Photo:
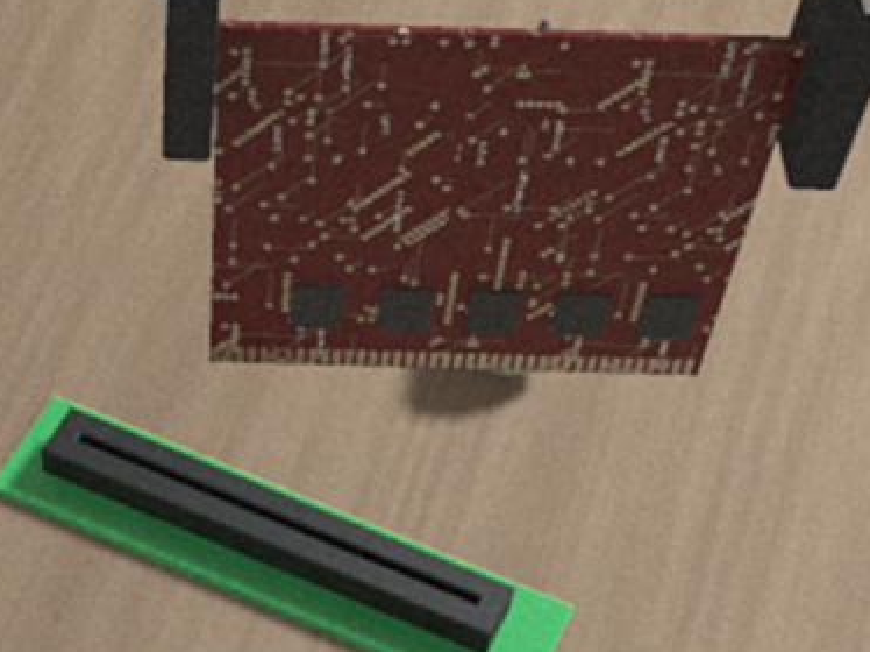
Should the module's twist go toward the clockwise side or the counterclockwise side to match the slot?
clockwise
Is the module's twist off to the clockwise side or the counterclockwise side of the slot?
counterclockwise
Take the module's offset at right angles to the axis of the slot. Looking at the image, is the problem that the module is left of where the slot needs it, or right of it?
It's right of it.
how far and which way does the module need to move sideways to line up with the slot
27.7 mm left
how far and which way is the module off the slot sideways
27.7 mm right
